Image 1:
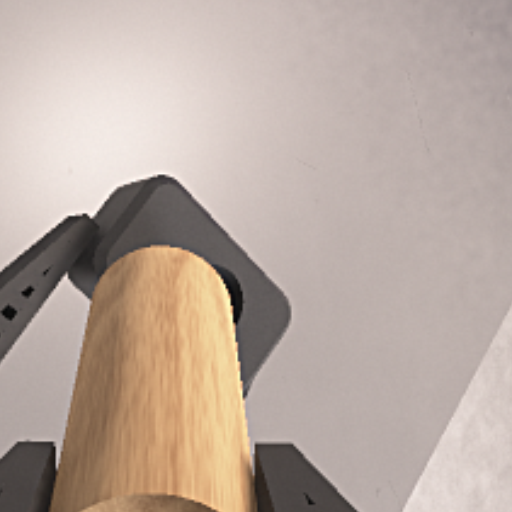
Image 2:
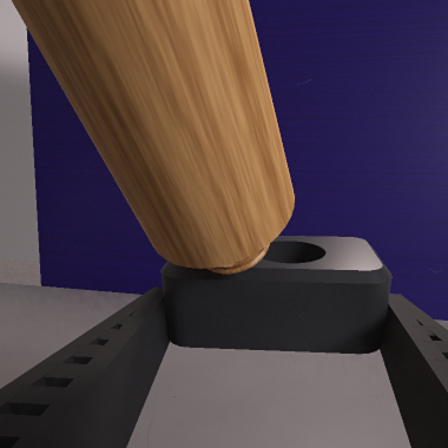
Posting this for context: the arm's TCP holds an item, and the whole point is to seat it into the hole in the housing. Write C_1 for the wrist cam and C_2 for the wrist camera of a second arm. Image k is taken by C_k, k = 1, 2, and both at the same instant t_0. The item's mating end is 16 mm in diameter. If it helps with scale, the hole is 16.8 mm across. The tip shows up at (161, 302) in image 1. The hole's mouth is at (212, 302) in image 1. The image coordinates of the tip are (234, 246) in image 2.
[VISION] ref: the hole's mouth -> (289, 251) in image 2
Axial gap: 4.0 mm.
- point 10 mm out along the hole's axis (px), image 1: (236, 302)
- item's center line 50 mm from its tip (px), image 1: (157, 392)
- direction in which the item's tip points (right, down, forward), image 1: [0.03, -0.40, 0.91]
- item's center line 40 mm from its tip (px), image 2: (154, 43)
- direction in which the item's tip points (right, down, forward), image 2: [0.22, 0.61, 0.76]
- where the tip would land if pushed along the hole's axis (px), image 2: (234, 264)
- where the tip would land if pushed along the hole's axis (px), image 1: (152, 302)

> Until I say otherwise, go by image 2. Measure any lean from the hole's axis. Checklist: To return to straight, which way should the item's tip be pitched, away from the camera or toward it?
The tip should be pitched 30° toward the camera.

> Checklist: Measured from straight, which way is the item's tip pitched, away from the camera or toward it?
The tip is pitched 30° away from the camera.

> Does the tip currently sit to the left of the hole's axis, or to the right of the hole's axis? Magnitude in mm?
left, 12.2 mm

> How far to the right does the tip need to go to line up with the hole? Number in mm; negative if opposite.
+12.2

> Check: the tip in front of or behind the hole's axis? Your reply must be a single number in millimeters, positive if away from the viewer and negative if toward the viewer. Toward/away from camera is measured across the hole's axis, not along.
-9.0
